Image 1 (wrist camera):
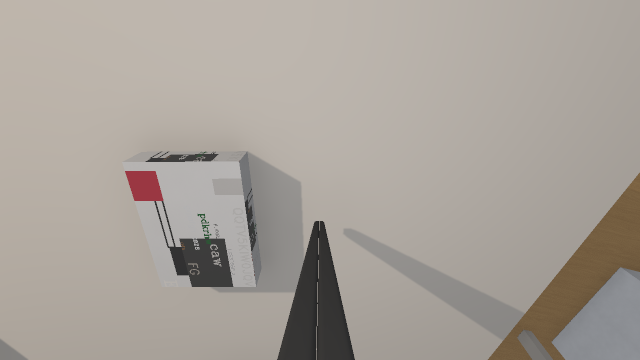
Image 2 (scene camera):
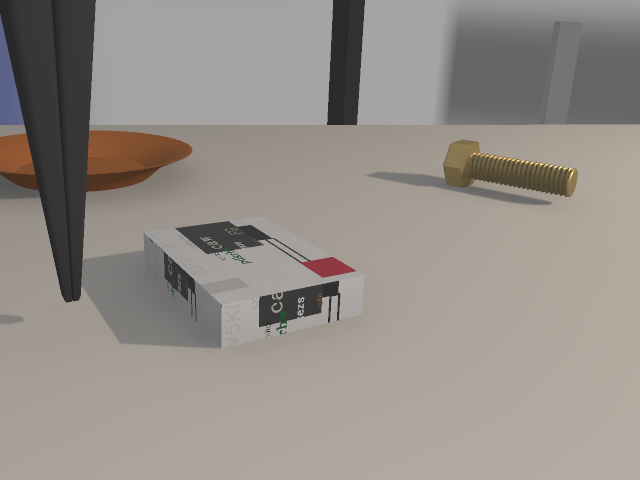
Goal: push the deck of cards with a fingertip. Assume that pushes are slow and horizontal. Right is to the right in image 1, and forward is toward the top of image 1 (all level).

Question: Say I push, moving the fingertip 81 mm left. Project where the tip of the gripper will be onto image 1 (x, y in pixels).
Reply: [183, 223]

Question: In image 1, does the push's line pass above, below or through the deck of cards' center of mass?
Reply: Through it

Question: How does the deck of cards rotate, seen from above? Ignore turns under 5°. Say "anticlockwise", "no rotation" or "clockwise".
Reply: no rotation
